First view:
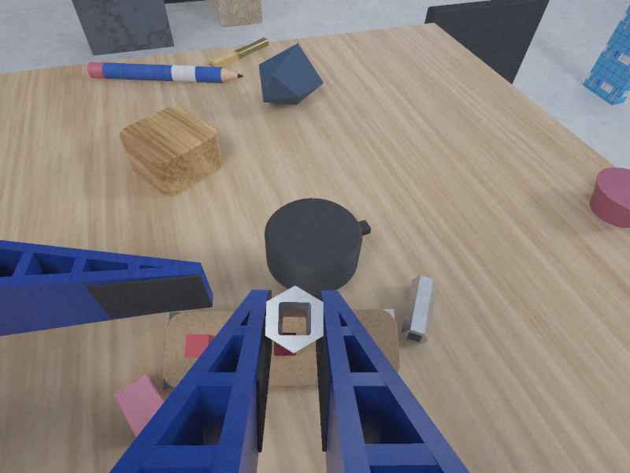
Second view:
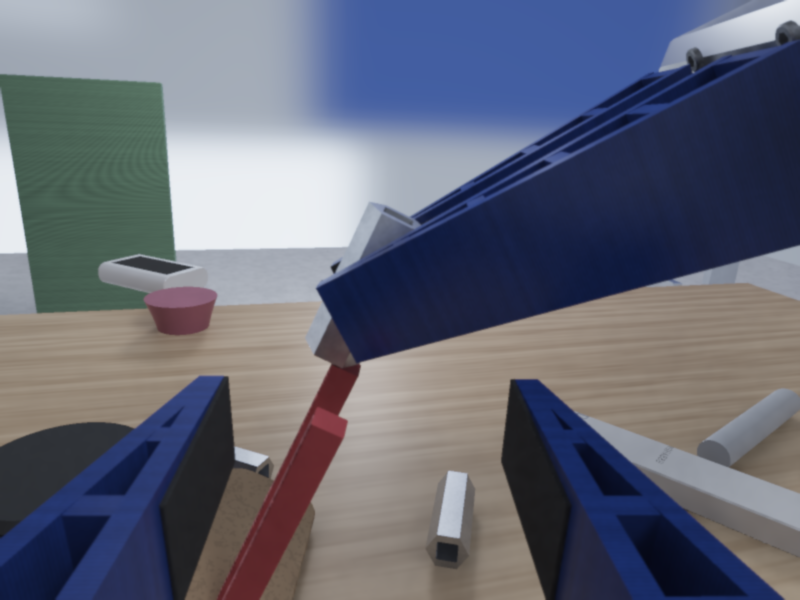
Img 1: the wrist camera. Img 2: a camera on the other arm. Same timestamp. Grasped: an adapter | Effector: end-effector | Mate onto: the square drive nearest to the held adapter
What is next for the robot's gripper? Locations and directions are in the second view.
Shift the adapter 0.4 cm right and 0.2 cm towards the camera. Then slide it straight on.
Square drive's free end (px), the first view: (285, 344)
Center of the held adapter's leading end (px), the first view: (294, 329)
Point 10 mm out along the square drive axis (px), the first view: (284, 342)
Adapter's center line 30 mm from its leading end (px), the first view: (294, 320)
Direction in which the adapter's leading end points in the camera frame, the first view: [-0.05, 0.28, 0.96]
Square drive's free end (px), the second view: (347, 364)
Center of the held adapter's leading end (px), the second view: (332, 352)
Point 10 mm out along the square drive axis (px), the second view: (366, 327)
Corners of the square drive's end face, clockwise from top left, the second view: (336, 353), (361, 364), (358, 377), (331, 364)
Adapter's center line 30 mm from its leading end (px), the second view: (389, 234)
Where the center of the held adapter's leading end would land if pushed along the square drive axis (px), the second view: (331, 352)
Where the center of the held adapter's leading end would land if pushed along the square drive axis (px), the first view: (294, 329)
